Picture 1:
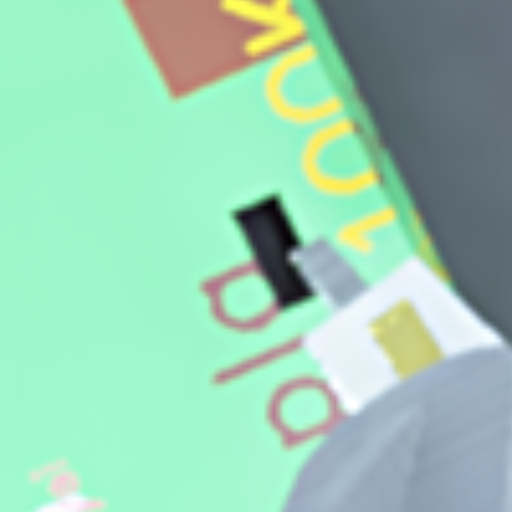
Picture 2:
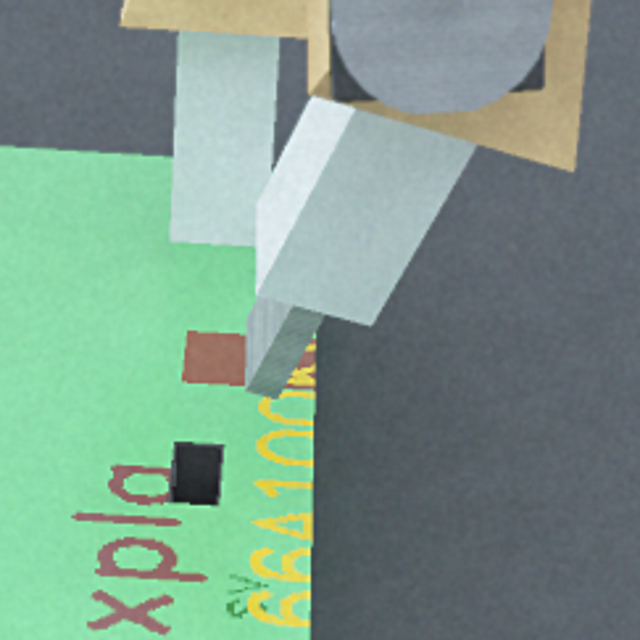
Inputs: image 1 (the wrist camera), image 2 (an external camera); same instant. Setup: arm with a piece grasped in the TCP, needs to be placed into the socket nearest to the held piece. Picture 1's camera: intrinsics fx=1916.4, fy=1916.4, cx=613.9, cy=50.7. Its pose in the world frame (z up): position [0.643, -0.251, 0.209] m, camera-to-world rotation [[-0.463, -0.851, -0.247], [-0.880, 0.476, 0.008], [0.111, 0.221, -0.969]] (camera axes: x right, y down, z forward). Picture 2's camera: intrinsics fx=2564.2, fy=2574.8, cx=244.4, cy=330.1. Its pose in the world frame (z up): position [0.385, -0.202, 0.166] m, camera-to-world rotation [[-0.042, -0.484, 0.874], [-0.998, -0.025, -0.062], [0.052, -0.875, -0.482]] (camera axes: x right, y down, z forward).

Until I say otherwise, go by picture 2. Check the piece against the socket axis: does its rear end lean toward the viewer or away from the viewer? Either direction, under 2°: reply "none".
Toward
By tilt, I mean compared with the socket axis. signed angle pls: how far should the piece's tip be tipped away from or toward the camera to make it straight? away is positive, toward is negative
-17°
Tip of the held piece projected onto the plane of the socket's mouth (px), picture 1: (335, 233)
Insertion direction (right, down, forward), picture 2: [-0.05, 0.87, 0.48]
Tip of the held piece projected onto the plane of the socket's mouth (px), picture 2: (253, 479)
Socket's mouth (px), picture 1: (279, 252)
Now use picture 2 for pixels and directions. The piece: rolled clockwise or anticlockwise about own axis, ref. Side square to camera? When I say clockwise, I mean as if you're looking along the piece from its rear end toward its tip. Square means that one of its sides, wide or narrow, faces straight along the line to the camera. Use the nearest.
Anticlockwise
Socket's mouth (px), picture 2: (196, 473)
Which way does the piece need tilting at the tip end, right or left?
Right
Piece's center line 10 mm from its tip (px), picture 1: (374, 329)
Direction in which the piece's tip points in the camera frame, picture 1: [-0.49, -0.31, 0.81]
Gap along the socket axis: 13.2 mm
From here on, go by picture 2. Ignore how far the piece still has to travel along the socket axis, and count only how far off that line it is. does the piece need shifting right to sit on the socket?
no
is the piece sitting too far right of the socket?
yes
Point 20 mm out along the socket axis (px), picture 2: (205, 291)
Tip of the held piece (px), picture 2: (260, 360)
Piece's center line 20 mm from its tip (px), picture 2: (339, 217)
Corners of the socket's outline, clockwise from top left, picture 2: (176, 442), (221, 445), (217, 504), (170, 501)
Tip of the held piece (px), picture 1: (330, 280)
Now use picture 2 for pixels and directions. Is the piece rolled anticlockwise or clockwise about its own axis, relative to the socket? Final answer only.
Anticlockwise
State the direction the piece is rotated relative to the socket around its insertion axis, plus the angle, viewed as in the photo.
counterclockwise, 5°
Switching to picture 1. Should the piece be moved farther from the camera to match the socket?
Yes
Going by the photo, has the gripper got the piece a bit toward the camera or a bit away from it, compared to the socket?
A bit toward the camera, 2.6 mm.
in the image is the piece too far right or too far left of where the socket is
too far right
